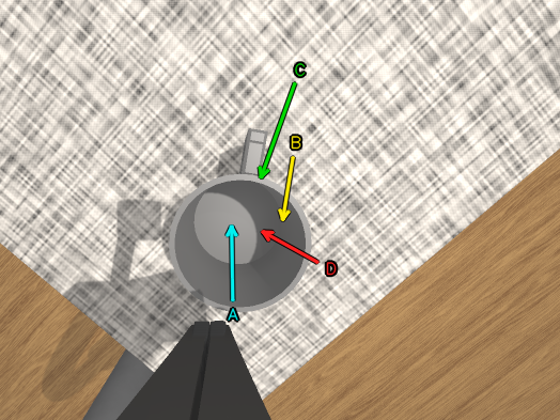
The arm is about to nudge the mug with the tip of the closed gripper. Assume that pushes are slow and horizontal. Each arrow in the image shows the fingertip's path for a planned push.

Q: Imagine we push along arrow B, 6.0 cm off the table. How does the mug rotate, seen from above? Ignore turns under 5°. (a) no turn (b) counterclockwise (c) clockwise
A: c
